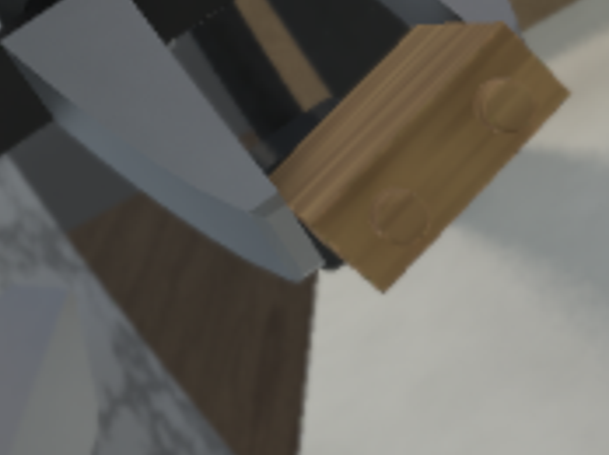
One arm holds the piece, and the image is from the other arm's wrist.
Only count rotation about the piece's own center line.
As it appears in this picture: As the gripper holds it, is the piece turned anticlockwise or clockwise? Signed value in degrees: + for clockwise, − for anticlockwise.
-11
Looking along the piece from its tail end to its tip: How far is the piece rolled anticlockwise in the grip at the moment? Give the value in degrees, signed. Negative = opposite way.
-11
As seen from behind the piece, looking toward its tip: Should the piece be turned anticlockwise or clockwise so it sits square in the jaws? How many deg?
anticlockwise, 11°
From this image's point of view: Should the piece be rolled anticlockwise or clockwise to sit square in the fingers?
clockwise
